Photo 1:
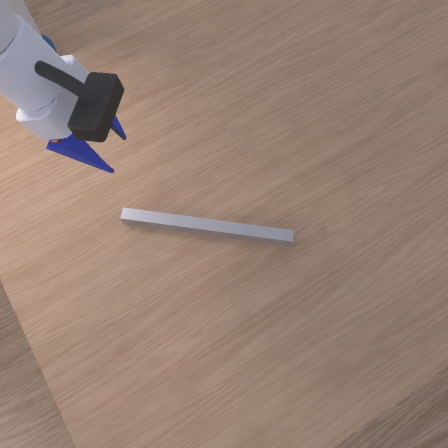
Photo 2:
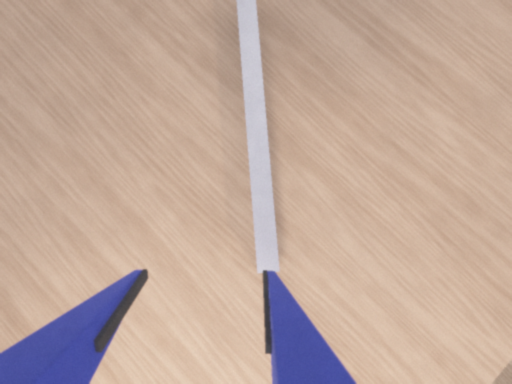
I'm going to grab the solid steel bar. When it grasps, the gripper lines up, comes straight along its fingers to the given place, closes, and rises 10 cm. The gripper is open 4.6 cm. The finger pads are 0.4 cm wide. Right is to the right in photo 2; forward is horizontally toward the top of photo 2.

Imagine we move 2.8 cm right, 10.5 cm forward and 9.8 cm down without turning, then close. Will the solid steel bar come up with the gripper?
No

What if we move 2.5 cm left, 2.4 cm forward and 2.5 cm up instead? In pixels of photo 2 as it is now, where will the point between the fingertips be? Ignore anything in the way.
(119, 209)

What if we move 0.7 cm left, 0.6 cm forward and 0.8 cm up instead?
(183, 261)

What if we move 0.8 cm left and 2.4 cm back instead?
(183, 336)

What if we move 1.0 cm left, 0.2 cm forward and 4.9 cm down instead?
(203, 259)

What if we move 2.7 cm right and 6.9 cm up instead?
(296, 326)

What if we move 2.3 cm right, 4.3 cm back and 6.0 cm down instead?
(260, 337)

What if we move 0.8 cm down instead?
(209, 271)

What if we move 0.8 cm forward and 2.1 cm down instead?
(213, 251)
